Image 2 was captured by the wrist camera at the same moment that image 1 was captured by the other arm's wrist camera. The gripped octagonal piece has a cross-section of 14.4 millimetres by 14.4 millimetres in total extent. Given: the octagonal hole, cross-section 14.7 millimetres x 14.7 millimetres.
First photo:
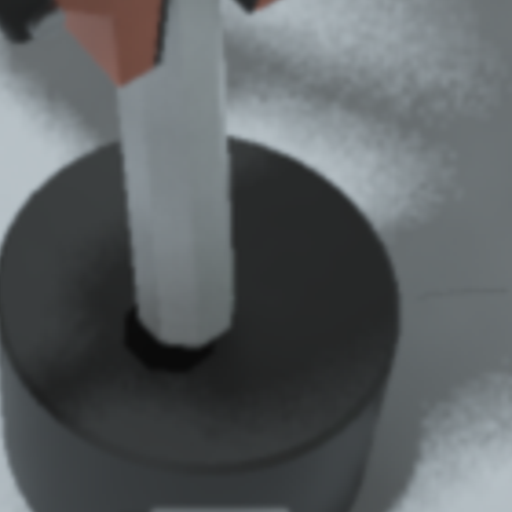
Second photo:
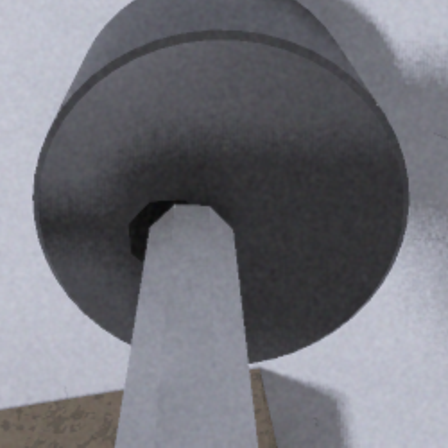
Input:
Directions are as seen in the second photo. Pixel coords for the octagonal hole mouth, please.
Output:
(170, 237)

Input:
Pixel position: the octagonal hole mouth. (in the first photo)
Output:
(169, 332)

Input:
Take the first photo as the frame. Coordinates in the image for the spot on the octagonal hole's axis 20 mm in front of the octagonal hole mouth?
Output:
(174, 265)

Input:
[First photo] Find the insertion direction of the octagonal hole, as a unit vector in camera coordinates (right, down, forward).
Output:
[0.09, 0.65, 0.75]

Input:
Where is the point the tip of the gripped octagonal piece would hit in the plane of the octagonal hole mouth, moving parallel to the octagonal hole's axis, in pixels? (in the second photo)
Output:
(191, 234)

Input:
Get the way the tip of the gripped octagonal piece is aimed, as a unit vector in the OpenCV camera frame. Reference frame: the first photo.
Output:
[0.16, 0.73, 0.67]

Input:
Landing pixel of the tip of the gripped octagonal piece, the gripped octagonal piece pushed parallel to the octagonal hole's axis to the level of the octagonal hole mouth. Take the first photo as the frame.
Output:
(185, 319)

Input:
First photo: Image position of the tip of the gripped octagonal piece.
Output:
(186, 310)

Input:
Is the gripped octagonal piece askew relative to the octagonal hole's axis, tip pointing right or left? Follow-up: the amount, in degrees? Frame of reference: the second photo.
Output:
0 deg

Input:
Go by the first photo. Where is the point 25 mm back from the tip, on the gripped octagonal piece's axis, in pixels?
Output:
(179, 209)

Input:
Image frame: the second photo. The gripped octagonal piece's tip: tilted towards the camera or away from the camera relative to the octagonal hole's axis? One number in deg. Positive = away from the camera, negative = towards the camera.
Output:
7

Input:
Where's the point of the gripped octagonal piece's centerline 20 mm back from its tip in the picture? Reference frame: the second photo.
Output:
(189, 304)

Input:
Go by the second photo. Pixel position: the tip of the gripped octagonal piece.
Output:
(191, 243)

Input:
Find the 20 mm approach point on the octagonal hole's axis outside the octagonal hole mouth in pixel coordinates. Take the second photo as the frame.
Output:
(165, 310)

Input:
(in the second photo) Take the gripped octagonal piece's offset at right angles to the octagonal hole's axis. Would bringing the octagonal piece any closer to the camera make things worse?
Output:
Yes

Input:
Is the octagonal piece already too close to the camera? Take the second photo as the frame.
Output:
Yes

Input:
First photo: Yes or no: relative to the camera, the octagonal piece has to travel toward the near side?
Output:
Yes

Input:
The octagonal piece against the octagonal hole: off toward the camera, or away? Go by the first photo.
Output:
away
